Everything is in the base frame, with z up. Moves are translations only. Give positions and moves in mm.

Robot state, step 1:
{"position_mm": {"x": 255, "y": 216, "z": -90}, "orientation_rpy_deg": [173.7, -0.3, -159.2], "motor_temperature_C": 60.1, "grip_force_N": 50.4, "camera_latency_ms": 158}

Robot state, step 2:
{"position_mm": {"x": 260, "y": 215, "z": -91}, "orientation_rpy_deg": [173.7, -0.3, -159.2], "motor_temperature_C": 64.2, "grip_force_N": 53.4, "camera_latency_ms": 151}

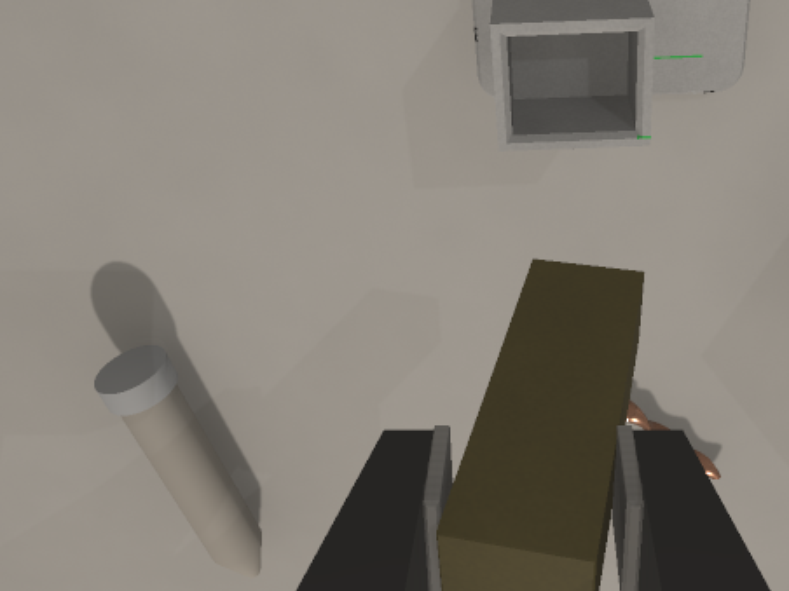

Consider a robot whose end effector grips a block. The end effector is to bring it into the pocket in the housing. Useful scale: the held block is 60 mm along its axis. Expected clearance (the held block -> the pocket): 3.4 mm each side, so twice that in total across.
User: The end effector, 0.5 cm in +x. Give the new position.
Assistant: {"x": 265, "y": 215, "z": -91}
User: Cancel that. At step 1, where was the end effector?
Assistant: {"x": 255, "y": 216, "z": -90}
